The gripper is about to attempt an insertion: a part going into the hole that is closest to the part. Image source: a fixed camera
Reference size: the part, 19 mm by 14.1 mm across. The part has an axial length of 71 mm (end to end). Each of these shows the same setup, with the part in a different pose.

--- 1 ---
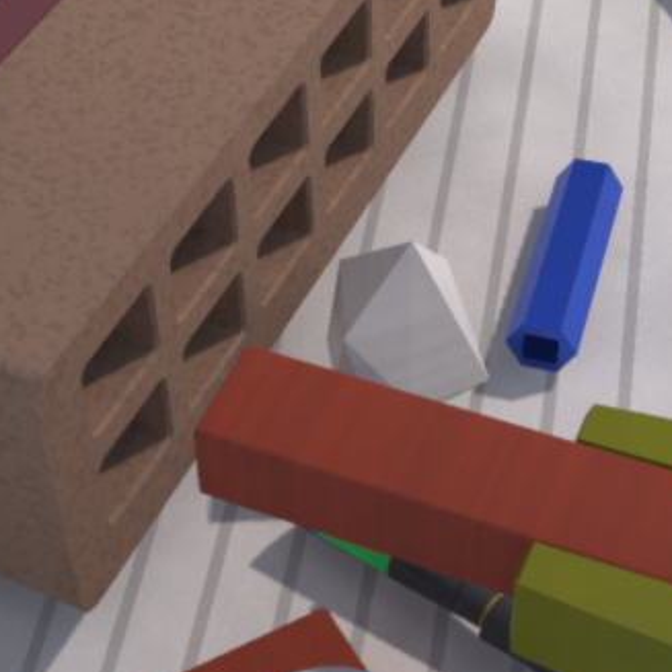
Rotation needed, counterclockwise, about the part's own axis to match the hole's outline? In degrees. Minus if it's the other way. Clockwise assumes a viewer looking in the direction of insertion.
2
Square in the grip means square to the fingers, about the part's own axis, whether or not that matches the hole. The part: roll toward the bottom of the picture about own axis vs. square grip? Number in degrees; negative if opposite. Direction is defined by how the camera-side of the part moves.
0
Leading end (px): (223, 417)

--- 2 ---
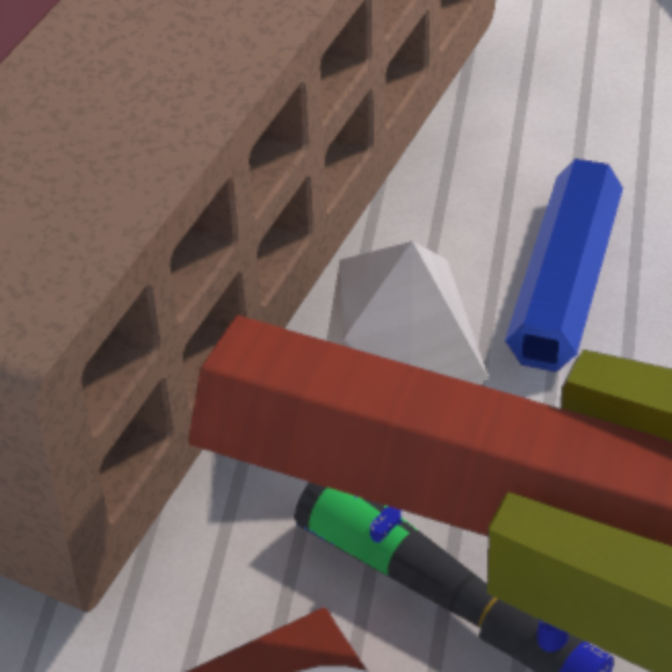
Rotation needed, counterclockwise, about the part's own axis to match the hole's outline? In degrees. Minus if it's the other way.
21
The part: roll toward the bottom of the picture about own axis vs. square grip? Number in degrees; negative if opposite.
-22
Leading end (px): (212, 378)

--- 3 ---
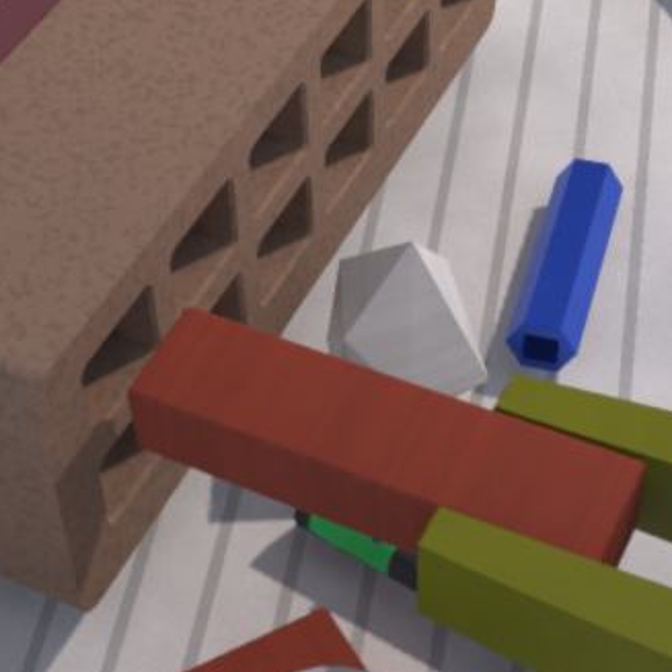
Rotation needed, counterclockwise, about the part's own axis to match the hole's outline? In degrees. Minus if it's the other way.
-3
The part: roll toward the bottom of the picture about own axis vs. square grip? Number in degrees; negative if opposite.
4
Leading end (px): (162, 376)

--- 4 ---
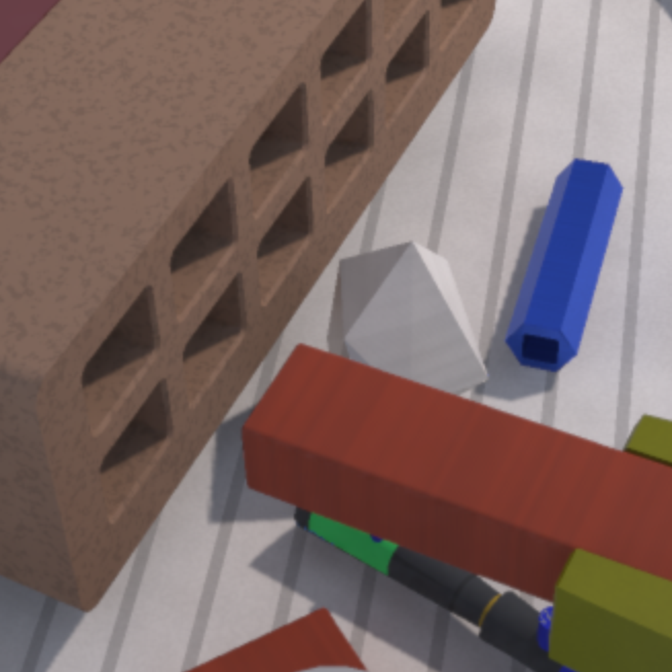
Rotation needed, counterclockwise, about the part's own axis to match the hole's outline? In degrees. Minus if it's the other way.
0
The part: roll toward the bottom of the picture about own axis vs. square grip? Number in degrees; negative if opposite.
3
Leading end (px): (272, 414)

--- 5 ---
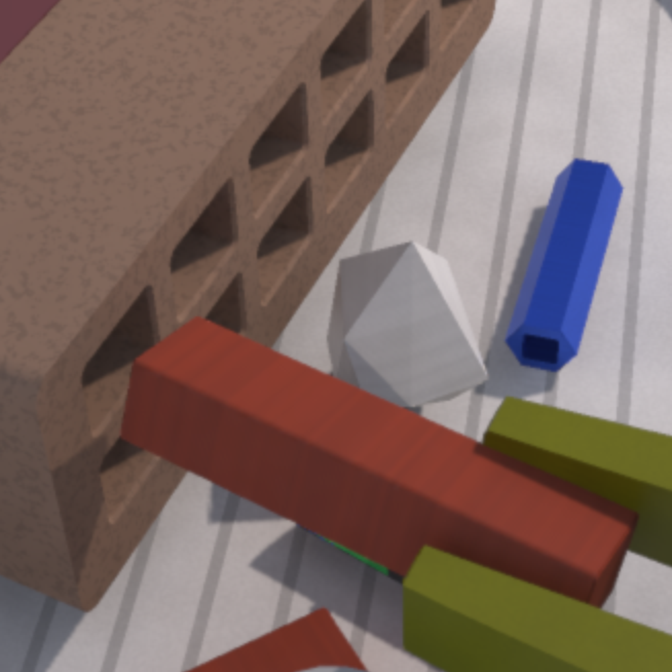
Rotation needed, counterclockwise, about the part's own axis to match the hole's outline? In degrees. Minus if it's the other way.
21
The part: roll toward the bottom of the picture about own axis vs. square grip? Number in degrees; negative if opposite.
-21
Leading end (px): (158, 375)

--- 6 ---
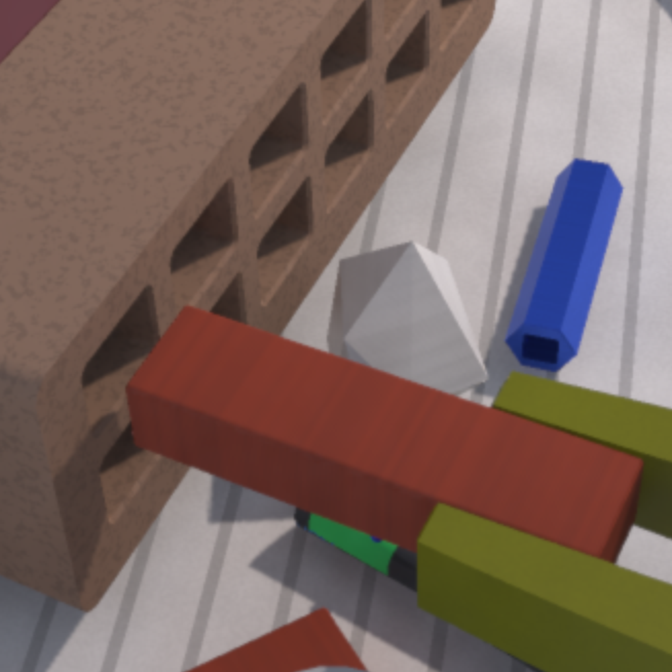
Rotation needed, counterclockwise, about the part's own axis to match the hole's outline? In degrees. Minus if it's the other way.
0
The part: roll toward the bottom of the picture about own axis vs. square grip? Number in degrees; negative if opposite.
0
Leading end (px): (160, 374)

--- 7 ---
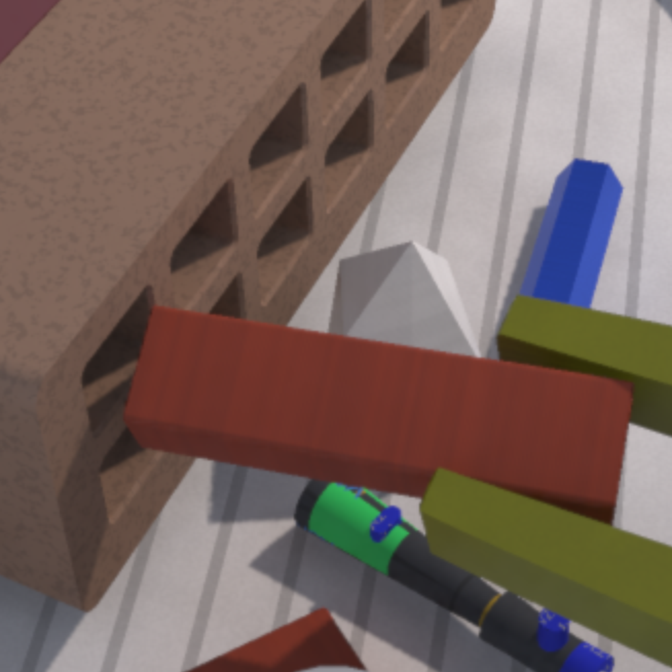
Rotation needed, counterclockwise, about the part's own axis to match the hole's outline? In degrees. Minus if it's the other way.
-22
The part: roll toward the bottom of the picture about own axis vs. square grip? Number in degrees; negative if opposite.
7
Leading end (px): (146, 376)

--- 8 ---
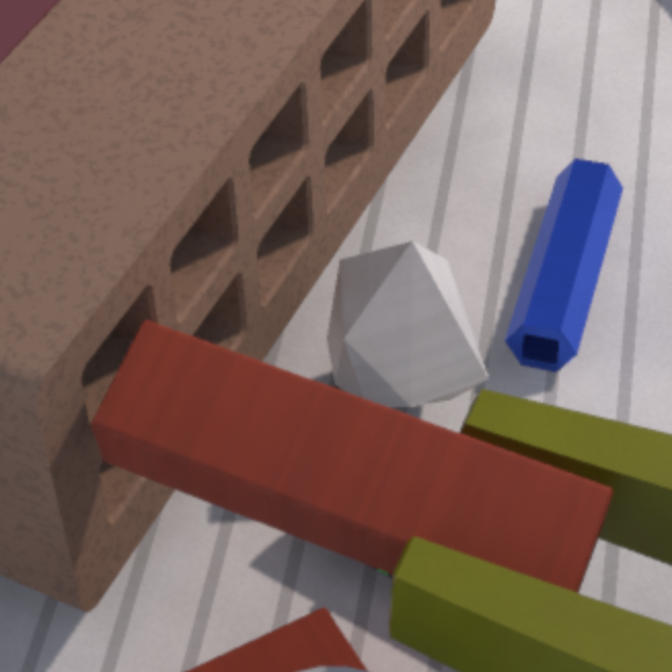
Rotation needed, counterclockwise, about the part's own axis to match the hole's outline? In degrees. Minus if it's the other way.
-14
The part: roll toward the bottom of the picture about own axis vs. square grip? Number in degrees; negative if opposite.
14
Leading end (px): (123, 390)
